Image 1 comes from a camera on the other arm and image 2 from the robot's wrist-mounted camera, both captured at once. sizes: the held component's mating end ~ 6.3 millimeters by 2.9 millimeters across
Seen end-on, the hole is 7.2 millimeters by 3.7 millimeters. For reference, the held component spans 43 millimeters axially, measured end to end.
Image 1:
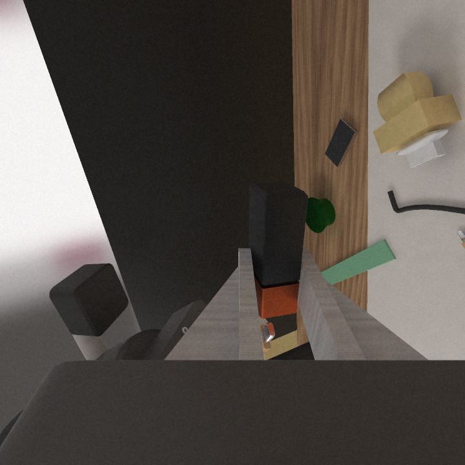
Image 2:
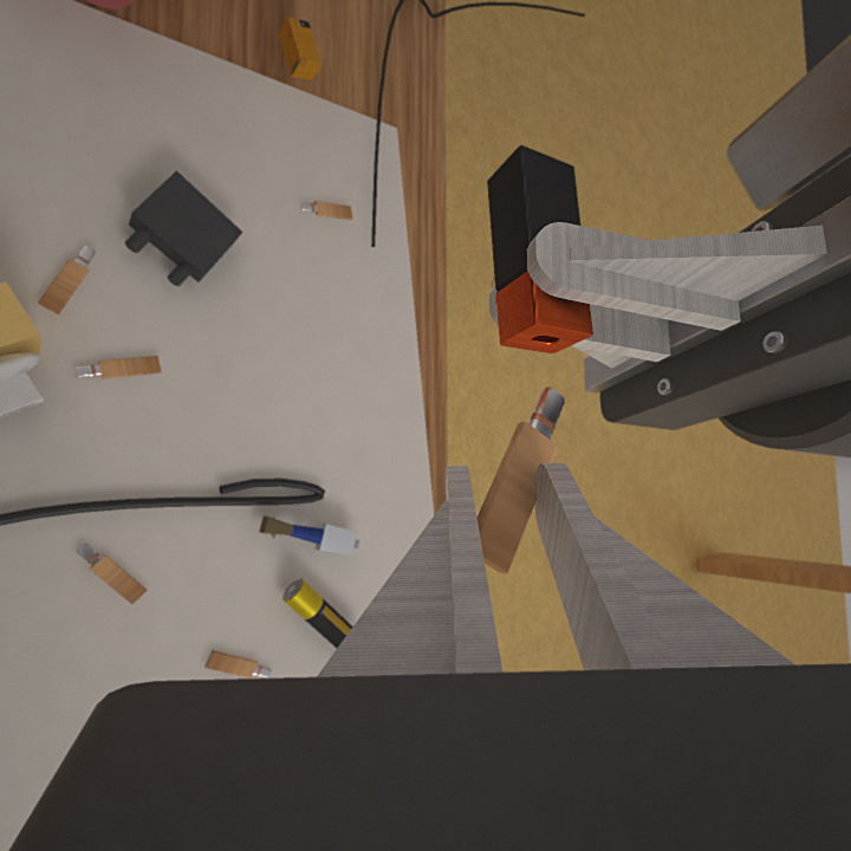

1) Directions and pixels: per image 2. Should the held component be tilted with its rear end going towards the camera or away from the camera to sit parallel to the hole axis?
away
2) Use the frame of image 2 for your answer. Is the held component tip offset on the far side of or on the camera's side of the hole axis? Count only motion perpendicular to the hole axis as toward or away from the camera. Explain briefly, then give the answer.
Image 2: leading end at (554, 394), hole at (545, 339)
Image 1: leading end at (271, 329), hole at (271, 301)
Let g be the gap along the axis, d the offset away from image 2's camera, and s the offset to the right in image 2
s ≈ 0.8 mm
In image 2 it looks 12.6 mm out along the axis: 0.94 g + 0.34 d = 12.6
In image 1 it looks 0.5 mm across the axis (right is positive): 0.93 d - 0.37 s = 0.5
Solving: g = 13.1 mm, d = 0.9 mm
Final answer: far side
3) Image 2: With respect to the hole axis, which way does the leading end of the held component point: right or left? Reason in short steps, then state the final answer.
Leading end at (554, 394)
30 mm back along its center line: (508, 505)
If it were straight, that would be at (567, 524)
The difference has a component of 54.3 px left
At about 4.75 px/mm, that's 54.3 / 4.75 = 11.4 mm
Its rear end leans asin(11.4 / 30) = 22° that way, so its leading end points right
Final answer: right
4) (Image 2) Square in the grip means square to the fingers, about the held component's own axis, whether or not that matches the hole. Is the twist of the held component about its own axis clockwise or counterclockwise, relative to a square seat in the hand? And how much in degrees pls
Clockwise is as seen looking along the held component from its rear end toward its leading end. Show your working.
Across its leading end, its midline runs from (546, 387) to (562, 400)
Square in the fingers, that would run from (543, 390) to (565, 398)
So it's rolled about 31° clockwise
Final answer: 31 deg clockwise
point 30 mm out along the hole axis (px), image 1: (268, 356)
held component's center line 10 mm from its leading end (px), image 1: (266, 335)
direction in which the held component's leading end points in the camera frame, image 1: [0.10, -0.56, -0.83]
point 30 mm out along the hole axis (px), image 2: (557, 466)
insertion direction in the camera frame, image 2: [-0.05, -0.98, 0.17]
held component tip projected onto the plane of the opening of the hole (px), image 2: (549, 340)
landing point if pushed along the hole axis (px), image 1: (272, 303)
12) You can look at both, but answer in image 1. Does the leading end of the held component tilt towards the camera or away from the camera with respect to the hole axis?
towards
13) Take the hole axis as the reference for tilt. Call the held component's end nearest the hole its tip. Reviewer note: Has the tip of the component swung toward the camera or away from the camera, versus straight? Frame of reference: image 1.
The tip has swung 30° toward the camera.
